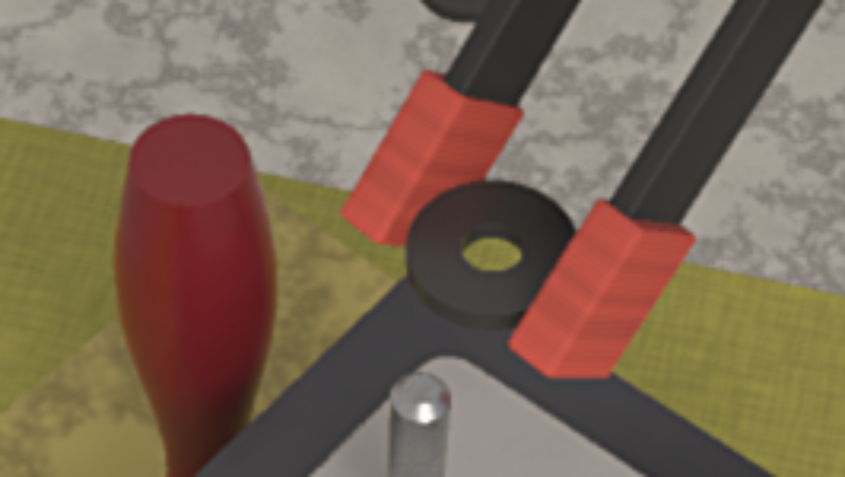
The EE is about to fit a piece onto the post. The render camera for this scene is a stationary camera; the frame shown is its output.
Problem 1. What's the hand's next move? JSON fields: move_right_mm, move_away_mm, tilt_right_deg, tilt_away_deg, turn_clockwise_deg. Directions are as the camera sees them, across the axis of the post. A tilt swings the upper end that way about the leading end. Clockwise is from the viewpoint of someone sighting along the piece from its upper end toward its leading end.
{"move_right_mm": -10.6, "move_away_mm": -24.5, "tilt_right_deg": 2, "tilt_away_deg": 0, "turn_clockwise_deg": 0}
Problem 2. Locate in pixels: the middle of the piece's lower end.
(491, 262)
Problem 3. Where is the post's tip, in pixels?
(421, 390)
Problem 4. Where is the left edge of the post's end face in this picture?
(402, 388)
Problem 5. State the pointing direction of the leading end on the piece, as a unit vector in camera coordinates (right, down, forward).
[0.04, 0.51, 0.86]
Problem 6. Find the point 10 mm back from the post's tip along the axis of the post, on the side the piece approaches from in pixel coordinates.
(423, 354)
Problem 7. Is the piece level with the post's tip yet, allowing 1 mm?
no
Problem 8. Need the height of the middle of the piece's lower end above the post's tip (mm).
6.0
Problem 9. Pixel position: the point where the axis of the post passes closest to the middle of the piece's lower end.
(422, 368)
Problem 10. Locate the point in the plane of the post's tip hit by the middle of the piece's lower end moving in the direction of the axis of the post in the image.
(489, 284)
